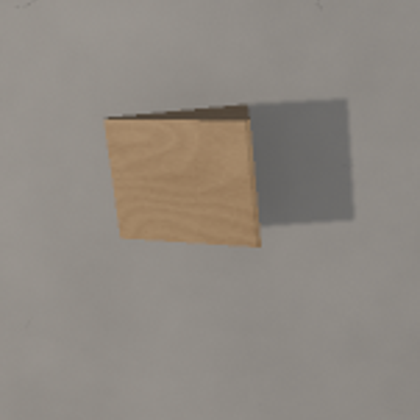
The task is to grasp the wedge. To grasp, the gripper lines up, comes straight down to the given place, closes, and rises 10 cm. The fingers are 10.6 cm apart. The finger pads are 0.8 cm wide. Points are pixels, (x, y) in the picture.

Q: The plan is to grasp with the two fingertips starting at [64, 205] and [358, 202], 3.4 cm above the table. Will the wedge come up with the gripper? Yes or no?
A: No
